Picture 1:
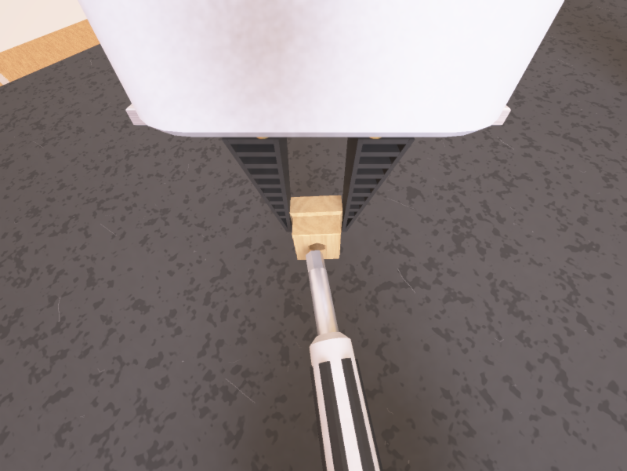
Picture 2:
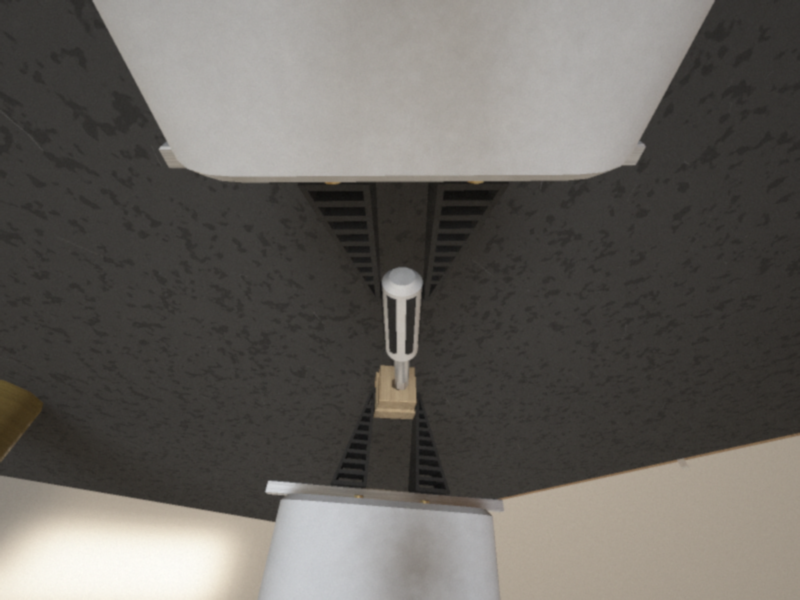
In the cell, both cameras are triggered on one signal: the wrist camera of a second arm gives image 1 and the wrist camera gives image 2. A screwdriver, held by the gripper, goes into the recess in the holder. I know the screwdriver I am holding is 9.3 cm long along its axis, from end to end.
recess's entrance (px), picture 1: [317, 248]
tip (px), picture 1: [314, 253]
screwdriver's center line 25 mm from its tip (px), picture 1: [322, 303]
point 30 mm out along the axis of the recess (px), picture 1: [318, 306]
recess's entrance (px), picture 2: [397, 383]
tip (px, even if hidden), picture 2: [401, 384]
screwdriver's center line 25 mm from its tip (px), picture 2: [401, 363]
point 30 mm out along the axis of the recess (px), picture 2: [405, 358]
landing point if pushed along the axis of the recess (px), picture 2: [400, 388]
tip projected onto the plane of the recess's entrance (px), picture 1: [313, 244]
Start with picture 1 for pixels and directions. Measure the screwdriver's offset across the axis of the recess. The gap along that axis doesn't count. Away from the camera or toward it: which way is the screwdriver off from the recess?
toward
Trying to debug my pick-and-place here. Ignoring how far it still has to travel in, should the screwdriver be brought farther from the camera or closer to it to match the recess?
Farther
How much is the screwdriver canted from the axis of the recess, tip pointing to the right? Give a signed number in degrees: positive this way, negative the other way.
-8.4
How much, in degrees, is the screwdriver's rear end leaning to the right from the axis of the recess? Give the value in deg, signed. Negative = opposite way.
8.4
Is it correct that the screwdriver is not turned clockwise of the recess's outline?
Yes
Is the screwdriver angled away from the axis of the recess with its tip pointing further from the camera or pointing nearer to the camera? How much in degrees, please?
0.8 degrees further
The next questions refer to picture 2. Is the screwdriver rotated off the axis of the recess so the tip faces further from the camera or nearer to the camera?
further
